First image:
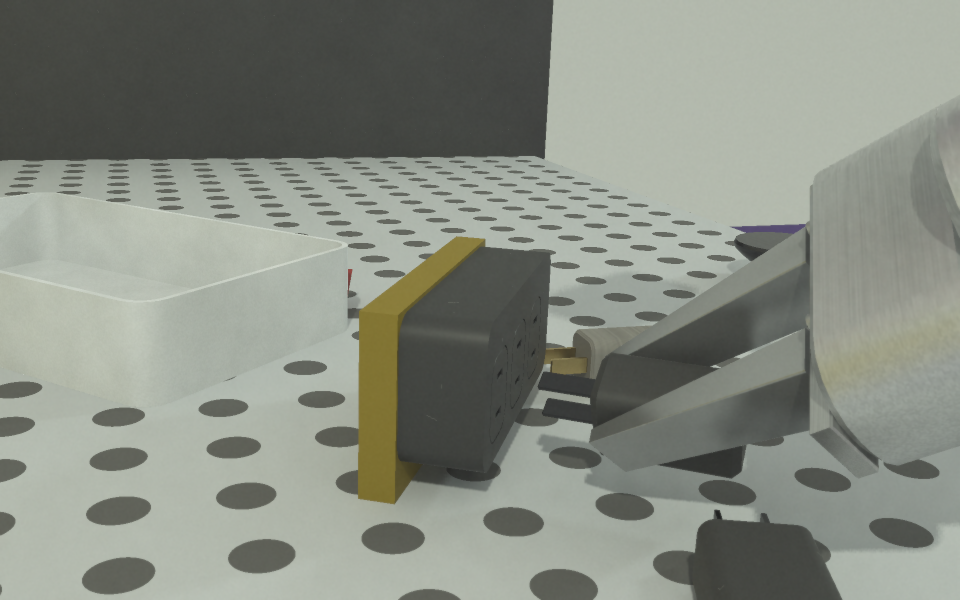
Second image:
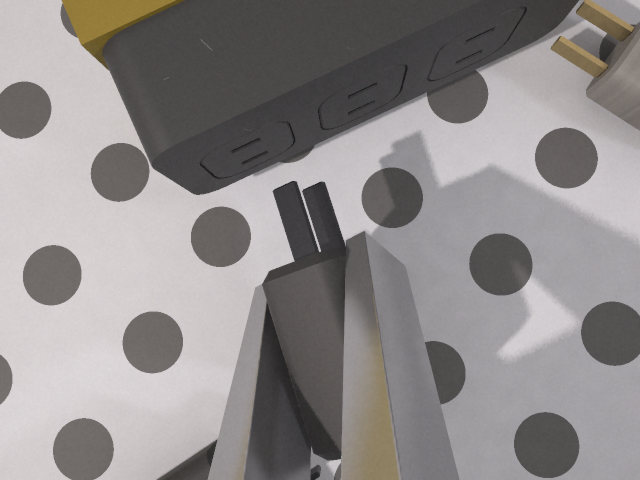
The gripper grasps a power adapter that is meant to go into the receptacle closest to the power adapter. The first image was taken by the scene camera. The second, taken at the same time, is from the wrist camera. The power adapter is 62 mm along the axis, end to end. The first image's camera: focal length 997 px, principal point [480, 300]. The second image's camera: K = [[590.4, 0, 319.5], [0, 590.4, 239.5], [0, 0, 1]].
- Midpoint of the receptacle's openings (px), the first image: [498, 394]
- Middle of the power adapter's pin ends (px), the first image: [542, 393]
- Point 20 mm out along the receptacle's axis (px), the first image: [563, 402]
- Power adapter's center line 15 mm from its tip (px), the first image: [589, 401]
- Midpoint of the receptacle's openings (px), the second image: [250, 152]
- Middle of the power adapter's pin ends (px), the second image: [299, 185]
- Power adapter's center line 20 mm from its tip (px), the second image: [324, 263]
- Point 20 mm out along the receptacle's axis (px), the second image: [284, 225]
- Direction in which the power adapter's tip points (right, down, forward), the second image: [-0.30, -0.95, 0.10]
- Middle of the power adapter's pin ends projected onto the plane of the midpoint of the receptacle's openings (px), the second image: [278, 140]
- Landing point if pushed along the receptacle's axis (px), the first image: [503, 388]

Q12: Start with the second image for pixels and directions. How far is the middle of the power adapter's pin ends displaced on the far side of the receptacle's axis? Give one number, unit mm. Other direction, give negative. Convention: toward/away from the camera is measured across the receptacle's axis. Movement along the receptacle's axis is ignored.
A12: 0.7

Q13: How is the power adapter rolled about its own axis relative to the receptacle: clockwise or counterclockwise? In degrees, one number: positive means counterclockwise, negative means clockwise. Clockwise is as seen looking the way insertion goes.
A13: 30.1

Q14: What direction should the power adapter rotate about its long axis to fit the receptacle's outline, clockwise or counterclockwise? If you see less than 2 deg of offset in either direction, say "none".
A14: Clockwise

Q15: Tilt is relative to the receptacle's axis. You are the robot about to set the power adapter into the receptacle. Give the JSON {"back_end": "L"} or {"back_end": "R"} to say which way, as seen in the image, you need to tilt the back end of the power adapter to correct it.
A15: {"back_end": "R"}

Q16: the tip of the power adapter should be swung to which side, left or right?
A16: left

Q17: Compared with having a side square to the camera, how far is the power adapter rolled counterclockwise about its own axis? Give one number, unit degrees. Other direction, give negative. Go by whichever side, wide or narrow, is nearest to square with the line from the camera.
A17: 31.5

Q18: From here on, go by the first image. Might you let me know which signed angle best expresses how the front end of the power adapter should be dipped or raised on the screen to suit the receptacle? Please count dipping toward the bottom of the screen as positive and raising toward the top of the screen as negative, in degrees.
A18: +2.4°
